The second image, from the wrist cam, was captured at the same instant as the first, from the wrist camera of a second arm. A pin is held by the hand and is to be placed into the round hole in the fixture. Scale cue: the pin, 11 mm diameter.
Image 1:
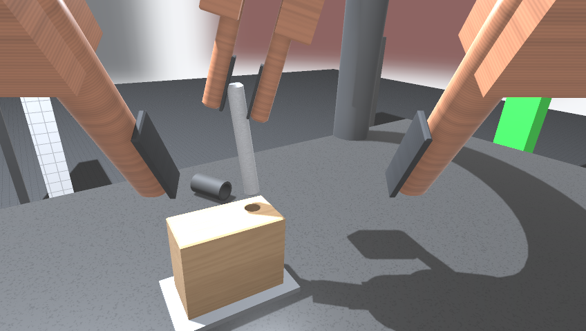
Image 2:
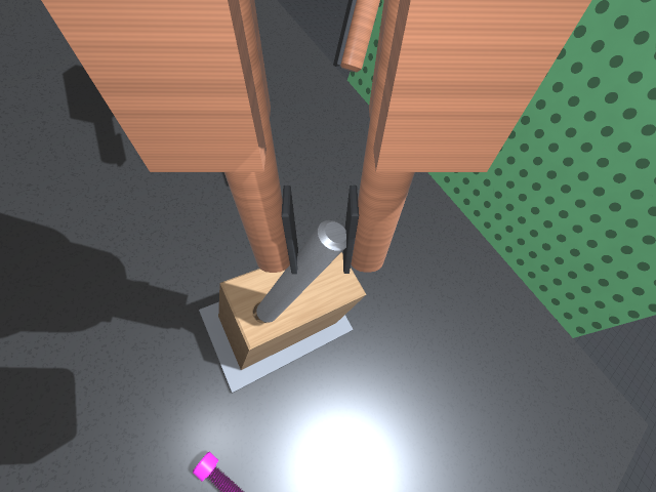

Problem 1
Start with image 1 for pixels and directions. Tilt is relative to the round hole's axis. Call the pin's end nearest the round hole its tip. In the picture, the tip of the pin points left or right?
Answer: right
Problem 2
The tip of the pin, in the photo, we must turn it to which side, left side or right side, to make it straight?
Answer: left
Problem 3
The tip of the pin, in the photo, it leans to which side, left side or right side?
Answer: right
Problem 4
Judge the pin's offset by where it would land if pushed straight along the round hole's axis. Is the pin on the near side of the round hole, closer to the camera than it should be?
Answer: No
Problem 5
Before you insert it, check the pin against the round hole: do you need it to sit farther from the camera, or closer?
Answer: Closer
